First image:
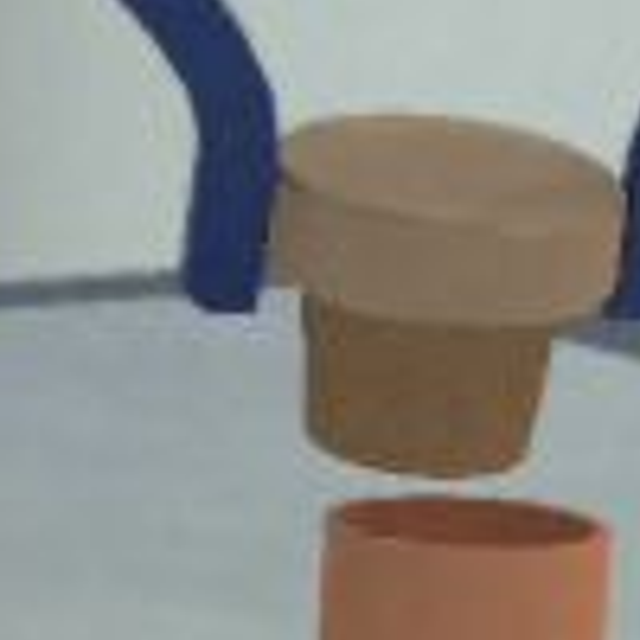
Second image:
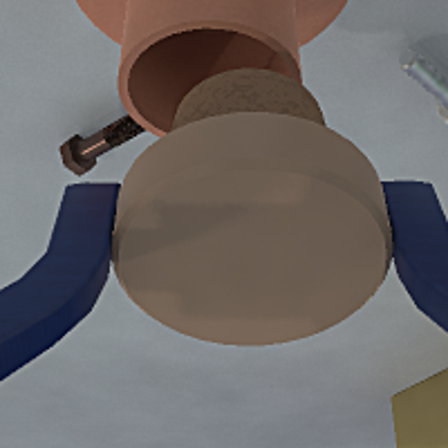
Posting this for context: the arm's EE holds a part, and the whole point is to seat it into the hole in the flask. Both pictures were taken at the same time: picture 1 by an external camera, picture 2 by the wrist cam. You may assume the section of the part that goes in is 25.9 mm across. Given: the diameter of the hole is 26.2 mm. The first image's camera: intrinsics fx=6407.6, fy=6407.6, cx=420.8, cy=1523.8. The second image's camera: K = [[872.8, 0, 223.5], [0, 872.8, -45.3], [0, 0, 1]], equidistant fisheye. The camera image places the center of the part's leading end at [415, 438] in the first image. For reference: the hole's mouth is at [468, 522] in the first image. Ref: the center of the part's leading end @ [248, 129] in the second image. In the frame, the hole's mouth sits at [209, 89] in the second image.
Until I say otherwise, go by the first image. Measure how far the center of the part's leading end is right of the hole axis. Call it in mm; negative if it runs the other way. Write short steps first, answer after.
Leading end at [415, 438], hole at [468, 522]
Gap along the axis ≈ 8.4 mm
Pushed straight in, it lands at [411, 521]
Its miss has a component of 57.5 px left
Scale that way ≈ 9.84 px/mm
Offset = 57.5 / 9.84 = 5.8 mm
So: -5.8
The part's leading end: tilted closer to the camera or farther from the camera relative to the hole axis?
Farther
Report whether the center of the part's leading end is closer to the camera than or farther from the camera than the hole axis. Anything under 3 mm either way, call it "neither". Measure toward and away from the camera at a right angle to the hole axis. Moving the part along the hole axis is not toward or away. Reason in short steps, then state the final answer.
The first image: leading end at [415, 438], hole at [468, 522]
The second image: leading end at [248, 129], hole at [209, 89]
Let g be the gap along the axis, d the offset away from the first image's camera, and s the offset to the right in the first image
s ≈ -5.8 mm
In the first image it looks 8.0 mm out along the axis: 0.98 g + 0.19 d = 8.0
In the second image it looks 6.1 mm out along the axis: 0.72 g + 0.67 d - 0.17 s = 6.1
Solving: g = 8.4 mm, d = -1.4 mm
So: neither
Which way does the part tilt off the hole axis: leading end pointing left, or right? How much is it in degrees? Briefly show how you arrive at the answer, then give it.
Leading end at [415, 438]
20 mm back along its center line: [437, 247]
If it were straight, that would be at [427, 239]
The difference has a component of 10.7 px right
At about 10.02 px/mm, that's 10.7 / 10.02 = 1.1 mm
Its rear end leans asin(1.1 / 20) = 3° that way, so its leading end points left
So: Left, 3 degrees
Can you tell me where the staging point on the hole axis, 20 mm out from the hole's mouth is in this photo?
[480, 324]
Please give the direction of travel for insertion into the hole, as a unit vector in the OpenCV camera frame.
[-0.06, 0.94, 0.34]
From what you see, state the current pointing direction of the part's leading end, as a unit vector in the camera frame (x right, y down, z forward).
[-0.11, 0.87, 0.48]
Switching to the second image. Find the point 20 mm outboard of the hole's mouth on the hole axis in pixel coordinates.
[208, 189]
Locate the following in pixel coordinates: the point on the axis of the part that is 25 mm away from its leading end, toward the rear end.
[252, 249]
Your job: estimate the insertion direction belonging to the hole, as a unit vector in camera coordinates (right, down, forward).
[0.00, -0.61, 0.79]
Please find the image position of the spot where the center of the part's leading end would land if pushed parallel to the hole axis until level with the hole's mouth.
[247, 89]
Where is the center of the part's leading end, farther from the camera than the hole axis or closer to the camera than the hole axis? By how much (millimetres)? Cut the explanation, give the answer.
Farther, 0.2 mm
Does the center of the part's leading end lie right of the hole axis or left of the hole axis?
Right
